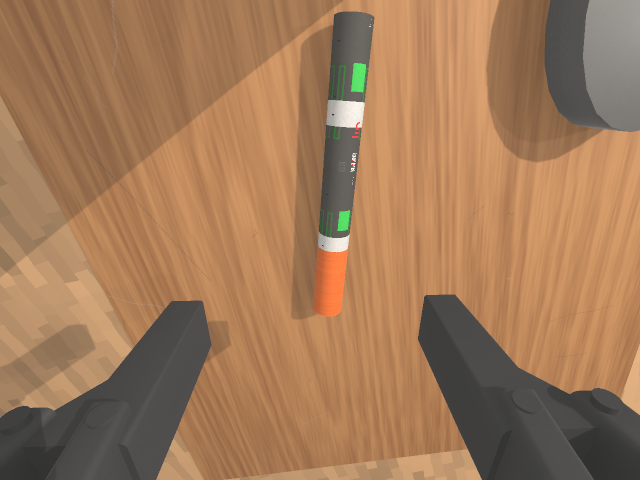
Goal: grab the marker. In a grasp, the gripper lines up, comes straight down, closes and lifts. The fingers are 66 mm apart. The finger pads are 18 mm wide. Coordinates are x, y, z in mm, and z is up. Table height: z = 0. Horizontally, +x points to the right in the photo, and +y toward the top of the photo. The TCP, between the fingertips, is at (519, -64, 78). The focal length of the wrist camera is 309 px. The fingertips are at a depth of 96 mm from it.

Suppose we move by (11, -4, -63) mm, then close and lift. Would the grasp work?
No.

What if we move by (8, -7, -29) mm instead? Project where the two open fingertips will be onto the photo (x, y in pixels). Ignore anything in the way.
(252, 290) and (415, 286)

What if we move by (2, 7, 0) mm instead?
(208, 304) and (429, 298)

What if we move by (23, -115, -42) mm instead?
(298, 434) and (410, 430)

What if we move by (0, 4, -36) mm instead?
(232, 256) and (393, 253)

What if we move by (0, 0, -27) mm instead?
(228, 278) and (398, 274)

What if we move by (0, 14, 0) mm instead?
(200, 285) and (427, 280)

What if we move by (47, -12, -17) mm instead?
(351, 317) and (524, 313)
